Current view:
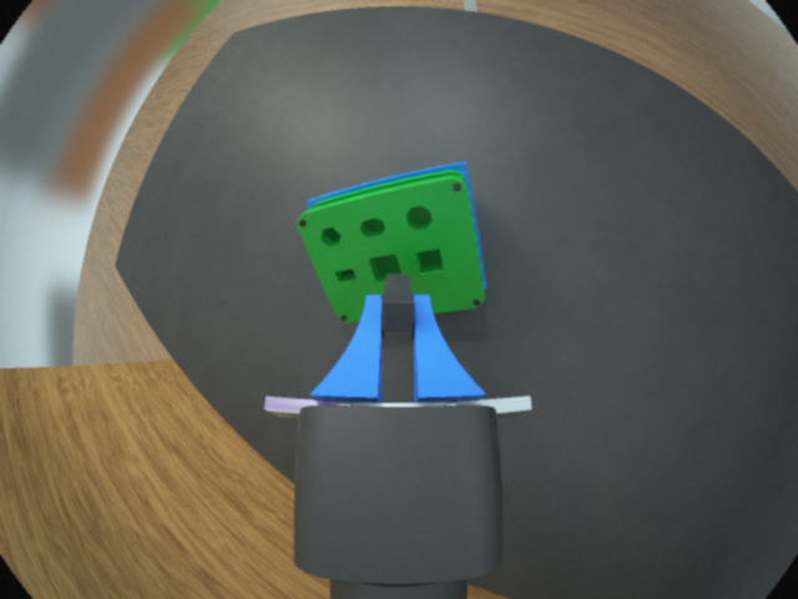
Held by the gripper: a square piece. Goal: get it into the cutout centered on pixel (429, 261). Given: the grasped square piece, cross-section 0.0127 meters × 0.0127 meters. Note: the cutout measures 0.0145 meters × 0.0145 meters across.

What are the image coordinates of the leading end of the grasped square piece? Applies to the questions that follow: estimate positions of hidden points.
(397,284)
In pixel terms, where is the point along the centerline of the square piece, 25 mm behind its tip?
(397,295)
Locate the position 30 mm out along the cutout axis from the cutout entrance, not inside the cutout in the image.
(425,289)
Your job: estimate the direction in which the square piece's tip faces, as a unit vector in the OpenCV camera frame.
[0.00, -0.28, 0.96]
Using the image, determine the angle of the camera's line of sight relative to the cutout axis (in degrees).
28.2
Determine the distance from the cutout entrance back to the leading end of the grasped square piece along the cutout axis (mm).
11.2
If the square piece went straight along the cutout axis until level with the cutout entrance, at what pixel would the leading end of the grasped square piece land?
(400,274)
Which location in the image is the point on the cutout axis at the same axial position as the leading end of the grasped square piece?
(428,271)
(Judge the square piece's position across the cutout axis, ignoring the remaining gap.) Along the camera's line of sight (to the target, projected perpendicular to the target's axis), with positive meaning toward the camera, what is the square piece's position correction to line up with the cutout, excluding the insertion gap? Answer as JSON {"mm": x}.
{"mm": 13.5}
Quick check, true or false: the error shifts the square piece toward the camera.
False
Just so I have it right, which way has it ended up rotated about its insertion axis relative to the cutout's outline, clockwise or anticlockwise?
Clockwise
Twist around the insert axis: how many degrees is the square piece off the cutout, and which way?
13.7°, clockwise
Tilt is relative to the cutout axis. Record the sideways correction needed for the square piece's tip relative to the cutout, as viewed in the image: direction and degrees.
Right, 5.5°
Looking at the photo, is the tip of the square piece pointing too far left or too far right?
It's pointing too far left.
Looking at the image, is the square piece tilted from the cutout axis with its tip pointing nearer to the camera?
no
